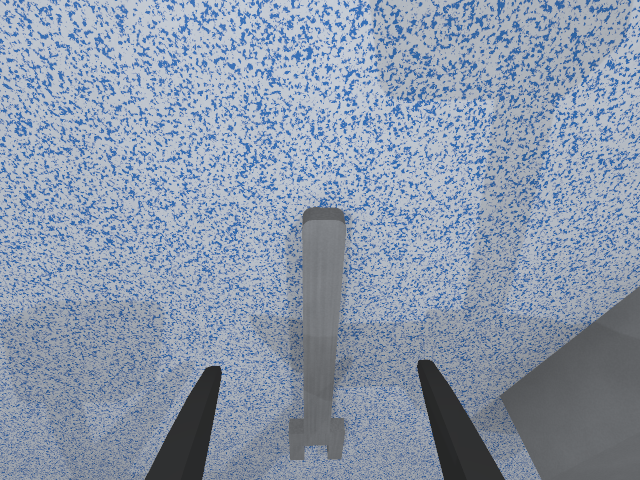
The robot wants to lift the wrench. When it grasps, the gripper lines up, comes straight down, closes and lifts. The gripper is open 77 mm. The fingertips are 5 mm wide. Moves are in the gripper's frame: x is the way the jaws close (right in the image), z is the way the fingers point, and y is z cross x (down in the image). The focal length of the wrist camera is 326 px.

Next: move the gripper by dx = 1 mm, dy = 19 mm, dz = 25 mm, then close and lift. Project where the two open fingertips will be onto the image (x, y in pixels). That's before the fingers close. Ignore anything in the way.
(242, 345) and (399, 341)

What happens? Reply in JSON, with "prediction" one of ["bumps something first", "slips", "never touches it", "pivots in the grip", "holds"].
{"prediction": "holds"}
